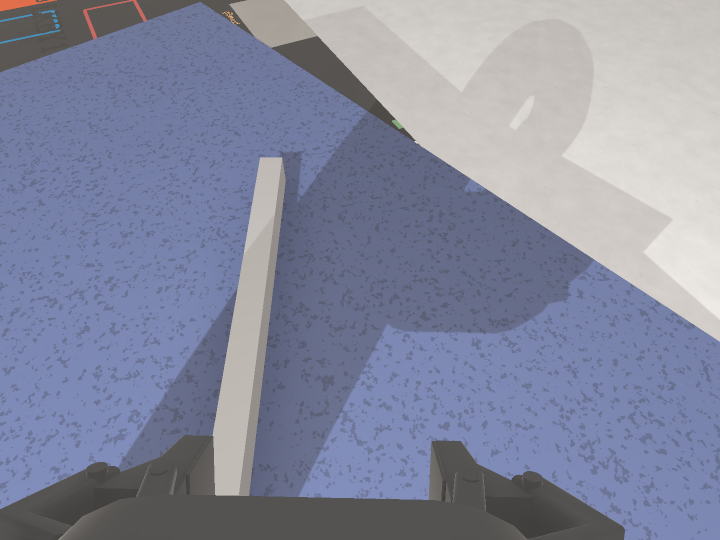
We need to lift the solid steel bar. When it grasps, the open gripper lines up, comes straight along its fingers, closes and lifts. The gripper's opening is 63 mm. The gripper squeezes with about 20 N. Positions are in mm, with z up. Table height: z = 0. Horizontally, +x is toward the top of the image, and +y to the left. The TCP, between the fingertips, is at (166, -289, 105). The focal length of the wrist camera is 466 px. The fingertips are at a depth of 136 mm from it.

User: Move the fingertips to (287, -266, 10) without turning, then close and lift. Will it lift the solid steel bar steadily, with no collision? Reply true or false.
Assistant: false
